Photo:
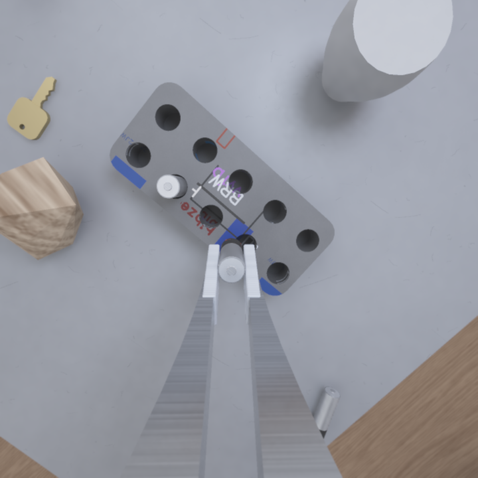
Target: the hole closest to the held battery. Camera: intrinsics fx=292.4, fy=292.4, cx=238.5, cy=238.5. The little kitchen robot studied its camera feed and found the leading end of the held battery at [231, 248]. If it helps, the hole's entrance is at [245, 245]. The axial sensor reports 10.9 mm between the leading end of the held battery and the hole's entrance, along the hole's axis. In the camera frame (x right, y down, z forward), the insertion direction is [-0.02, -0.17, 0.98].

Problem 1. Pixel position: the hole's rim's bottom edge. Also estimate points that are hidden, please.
[245, 256]

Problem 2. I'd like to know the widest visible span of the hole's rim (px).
23 px

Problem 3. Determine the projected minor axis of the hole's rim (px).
23 px

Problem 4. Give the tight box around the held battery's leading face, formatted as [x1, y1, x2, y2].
[221, 237, 242, 258]

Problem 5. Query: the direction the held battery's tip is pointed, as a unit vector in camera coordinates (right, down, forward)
[-0.03, -0.19, 0.98]

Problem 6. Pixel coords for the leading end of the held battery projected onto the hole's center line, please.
[246, 248]

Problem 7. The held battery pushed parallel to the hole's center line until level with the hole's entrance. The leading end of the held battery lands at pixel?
[231, 245]

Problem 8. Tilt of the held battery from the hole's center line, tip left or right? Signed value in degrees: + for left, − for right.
0

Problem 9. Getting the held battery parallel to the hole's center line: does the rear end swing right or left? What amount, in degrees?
0°

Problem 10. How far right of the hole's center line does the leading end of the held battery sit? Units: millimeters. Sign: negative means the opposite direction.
-10

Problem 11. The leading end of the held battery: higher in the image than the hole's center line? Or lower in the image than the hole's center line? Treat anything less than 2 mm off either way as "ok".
ok
